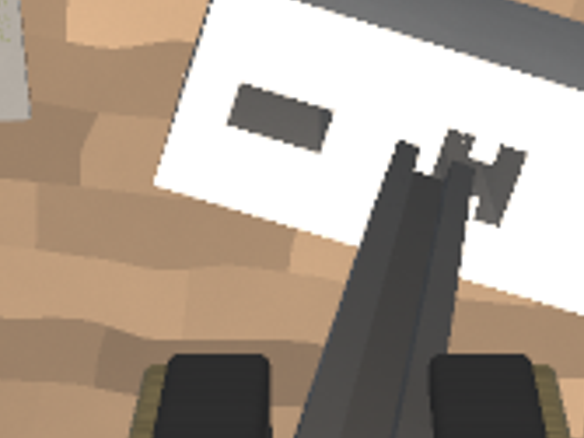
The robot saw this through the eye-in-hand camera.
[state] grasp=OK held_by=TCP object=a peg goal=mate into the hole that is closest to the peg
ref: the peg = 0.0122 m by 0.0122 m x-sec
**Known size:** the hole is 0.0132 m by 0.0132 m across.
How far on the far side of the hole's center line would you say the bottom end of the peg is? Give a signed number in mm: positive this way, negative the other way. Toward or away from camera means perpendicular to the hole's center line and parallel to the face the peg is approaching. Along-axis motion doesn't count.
-4.0
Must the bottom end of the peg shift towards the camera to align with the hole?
No
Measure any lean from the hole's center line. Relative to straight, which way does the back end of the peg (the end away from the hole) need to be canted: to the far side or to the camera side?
Far side
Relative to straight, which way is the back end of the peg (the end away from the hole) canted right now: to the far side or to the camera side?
Camera side
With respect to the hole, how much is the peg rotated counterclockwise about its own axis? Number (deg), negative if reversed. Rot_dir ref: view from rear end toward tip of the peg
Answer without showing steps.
-1
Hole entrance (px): (474, 178)
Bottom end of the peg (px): (422, 189)
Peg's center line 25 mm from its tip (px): (406, 254)
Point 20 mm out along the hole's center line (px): (489, 232)
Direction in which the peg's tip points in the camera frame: [0.13, -0.18, 0.97]
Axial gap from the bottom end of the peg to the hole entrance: 9.4 mm
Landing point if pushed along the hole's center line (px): (418, 165)
